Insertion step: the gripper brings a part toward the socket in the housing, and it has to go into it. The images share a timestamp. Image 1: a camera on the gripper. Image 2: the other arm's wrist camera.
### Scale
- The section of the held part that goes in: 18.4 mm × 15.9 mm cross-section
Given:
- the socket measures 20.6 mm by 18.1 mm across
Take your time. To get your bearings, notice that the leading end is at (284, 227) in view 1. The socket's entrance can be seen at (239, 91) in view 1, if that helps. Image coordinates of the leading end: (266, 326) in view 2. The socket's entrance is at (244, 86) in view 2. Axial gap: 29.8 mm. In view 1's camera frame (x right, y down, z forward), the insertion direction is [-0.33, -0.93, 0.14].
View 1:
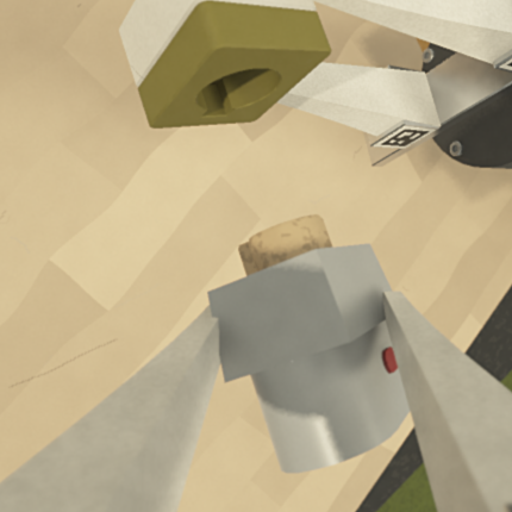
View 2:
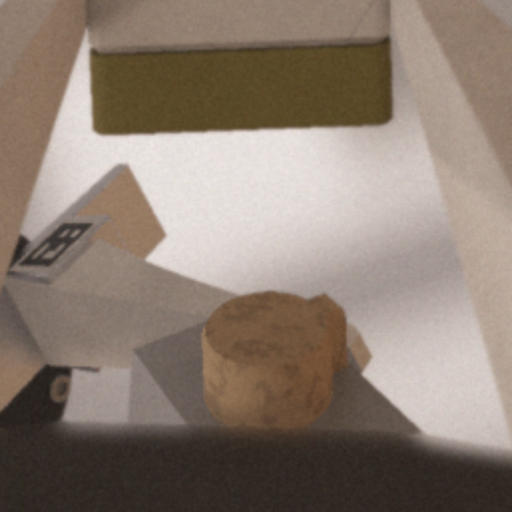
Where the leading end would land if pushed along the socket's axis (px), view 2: (258, 88)
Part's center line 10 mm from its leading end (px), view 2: (269, 404)
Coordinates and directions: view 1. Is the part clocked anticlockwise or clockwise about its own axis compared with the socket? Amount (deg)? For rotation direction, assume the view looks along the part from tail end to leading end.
Clockwise, 30 deg
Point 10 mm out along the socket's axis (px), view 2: (247, 166)
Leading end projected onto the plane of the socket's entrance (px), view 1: (238, 95)
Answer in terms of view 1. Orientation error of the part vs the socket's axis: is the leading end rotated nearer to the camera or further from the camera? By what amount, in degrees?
0 deg
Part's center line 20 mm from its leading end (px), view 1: (317, 322)
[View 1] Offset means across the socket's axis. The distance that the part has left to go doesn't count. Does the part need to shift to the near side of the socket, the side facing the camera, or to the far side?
near
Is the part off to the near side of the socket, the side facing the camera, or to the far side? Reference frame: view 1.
far
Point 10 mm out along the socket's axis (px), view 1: (254, 135)
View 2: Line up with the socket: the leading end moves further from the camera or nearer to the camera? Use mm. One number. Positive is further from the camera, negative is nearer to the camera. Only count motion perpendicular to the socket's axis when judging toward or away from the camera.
0.8
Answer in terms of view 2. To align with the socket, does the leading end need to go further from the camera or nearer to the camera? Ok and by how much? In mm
Further, 0.8 mm
